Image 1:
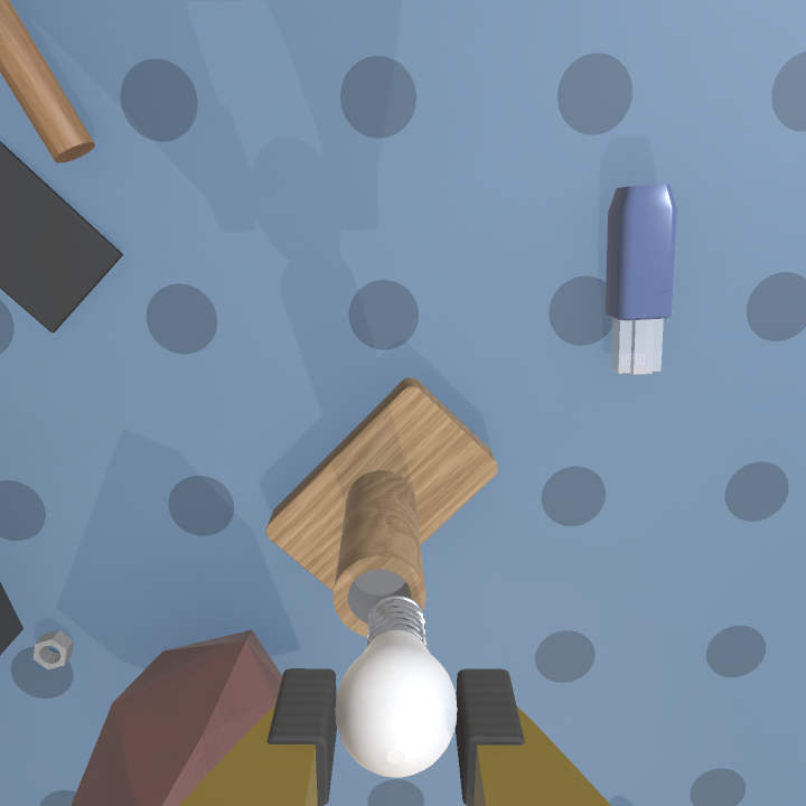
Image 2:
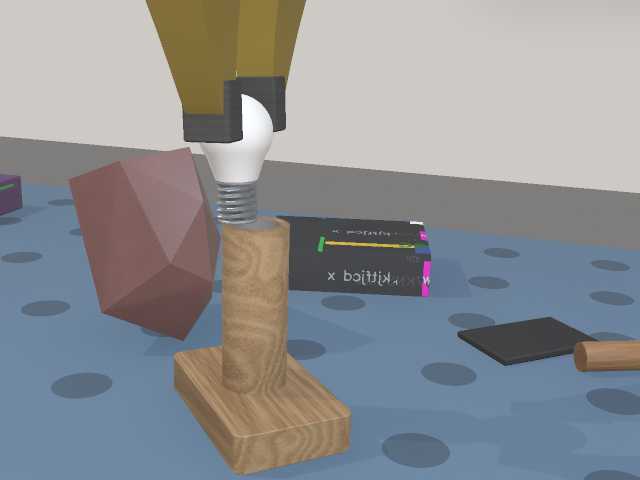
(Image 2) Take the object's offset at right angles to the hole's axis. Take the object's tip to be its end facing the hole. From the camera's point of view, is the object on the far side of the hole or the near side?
The near side
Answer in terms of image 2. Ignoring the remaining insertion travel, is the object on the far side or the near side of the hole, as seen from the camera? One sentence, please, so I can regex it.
It is on the near side.
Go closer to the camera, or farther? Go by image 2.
Farther.
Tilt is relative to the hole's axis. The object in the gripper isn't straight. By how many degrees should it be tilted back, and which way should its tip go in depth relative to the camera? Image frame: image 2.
2°, tip away from the camera
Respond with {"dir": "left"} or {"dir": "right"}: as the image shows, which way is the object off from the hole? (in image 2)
{"dir": "left"}
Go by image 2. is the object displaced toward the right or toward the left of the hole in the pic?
toward the left
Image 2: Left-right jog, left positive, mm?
-5.2 mm
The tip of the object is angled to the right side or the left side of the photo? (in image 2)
It is angled to the right side.
